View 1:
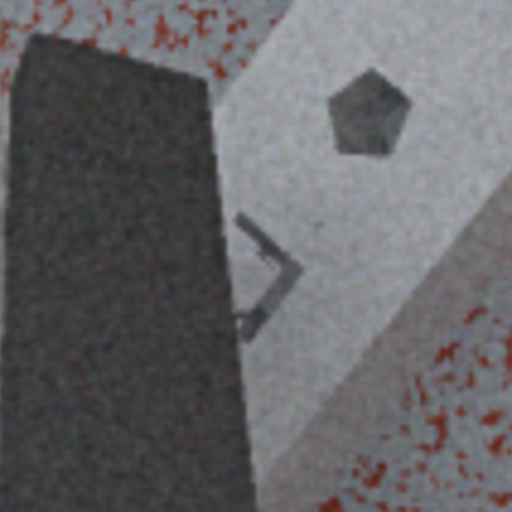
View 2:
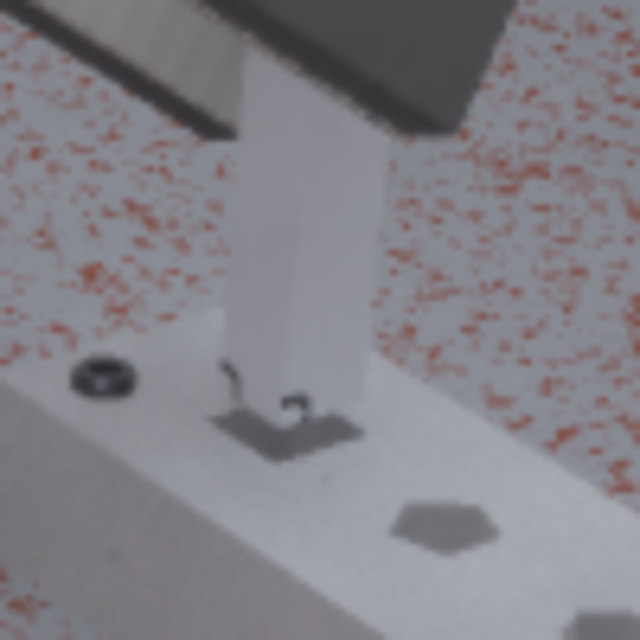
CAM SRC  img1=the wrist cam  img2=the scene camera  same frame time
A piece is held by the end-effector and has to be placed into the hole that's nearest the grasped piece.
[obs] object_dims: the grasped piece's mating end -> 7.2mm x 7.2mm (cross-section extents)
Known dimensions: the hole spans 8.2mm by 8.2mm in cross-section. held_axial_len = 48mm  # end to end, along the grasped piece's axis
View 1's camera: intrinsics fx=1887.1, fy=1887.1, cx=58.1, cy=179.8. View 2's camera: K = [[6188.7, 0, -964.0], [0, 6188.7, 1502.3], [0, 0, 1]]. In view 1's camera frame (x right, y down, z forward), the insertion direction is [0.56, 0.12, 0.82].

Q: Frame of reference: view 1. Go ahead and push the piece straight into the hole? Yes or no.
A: Yes. It's lined up and straight, so guide it straight in.
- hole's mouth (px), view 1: (243, 277)
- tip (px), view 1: (229, 274)
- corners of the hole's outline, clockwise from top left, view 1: (240, 211), (304, 271), (246, 344), (185, 283)
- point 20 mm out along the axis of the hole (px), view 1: (120, 257)
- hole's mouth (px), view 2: (286, 425)
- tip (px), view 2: (290, 395)
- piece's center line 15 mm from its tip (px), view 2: (308, 198)
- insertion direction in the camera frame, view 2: [0.04, 0.80, 0.60]
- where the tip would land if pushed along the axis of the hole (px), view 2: (287, 425)
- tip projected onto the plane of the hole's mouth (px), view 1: (242, 277)
